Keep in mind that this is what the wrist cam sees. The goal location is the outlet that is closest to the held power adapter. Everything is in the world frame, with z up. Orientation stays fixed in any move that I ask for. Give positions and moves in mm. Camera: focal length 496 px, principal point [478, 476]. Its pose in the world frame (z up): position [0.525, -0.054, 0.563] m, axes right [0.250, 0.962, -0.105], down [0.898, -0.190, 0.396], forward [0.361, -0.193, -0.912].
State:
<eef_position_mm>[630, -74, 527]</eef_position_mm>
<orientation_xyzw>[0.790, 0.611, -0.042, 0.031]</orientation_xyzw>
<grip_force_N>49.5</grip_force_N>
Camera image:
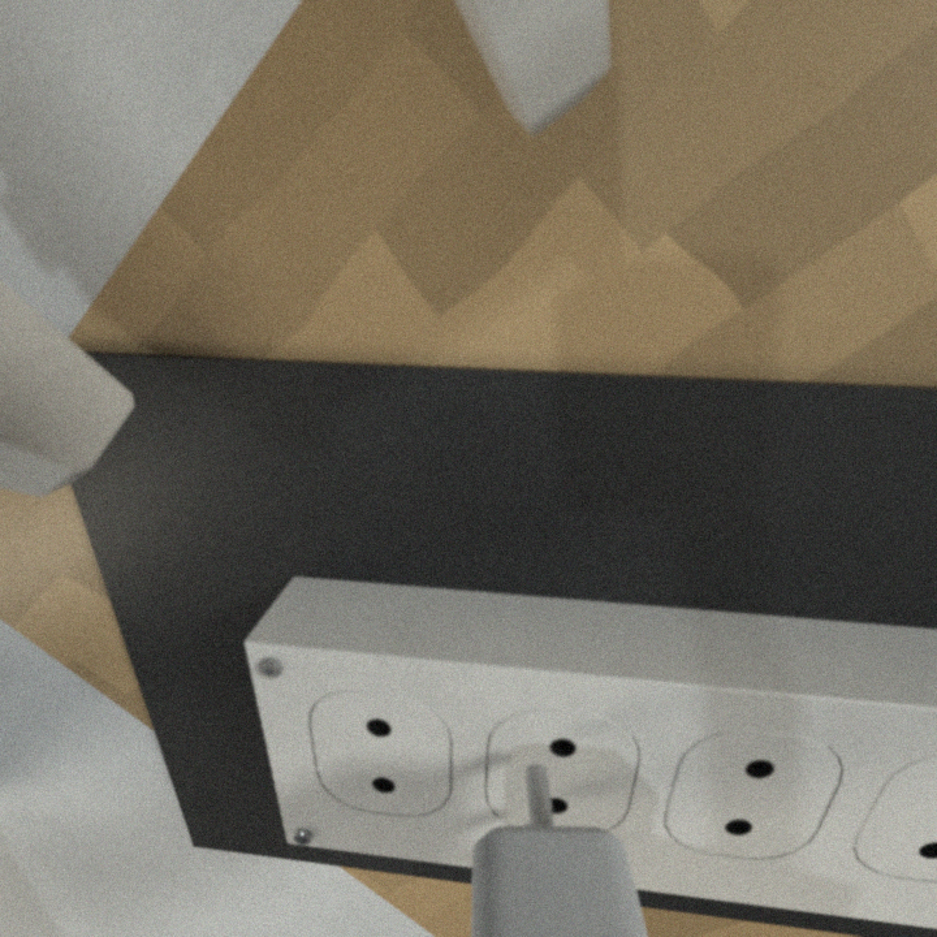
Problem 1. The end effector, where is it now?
[630, -74, 527]
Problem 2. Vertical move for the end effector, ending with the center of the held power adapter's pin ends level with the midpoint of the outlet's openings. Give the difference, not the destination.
[0, 0, -5]
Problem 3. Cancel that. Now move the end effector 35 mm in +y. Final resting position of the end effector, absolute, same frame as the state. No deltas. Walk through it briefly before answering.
Now at [630, -74, 527]
Move by [0, 35, 0]
x: 630 + 0 = 630
y: -74 + 35 = -39
z: 527 + 0 = 527
So: [630, -39, 527]
